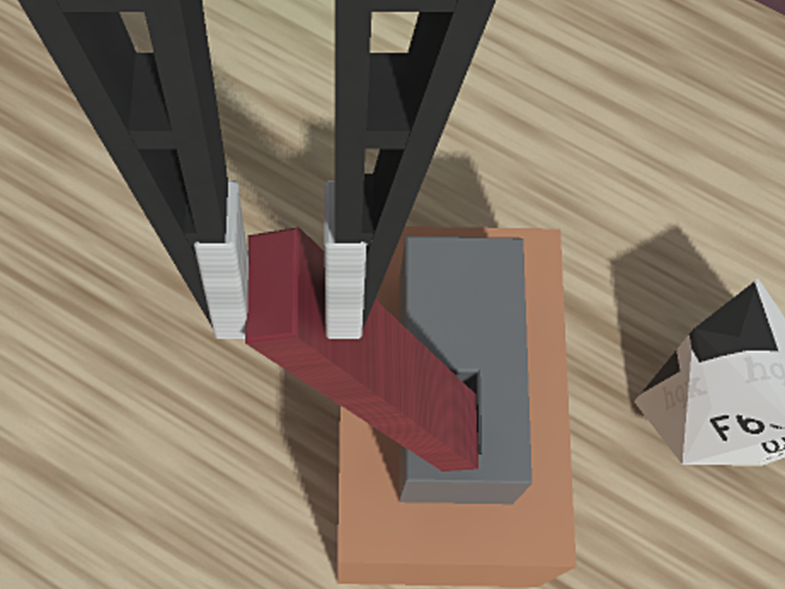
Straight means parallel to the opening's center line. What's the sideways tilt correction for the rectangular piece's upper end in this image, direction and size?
Right, 21.5°
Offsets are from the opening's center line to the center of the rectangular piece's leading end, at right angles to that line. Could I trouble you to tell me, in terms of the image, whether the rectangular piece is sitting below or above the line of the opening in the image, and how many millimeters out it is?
Below, 6 mm
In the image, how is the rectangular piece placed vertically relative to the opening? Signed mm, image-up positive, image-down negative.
-6 mm
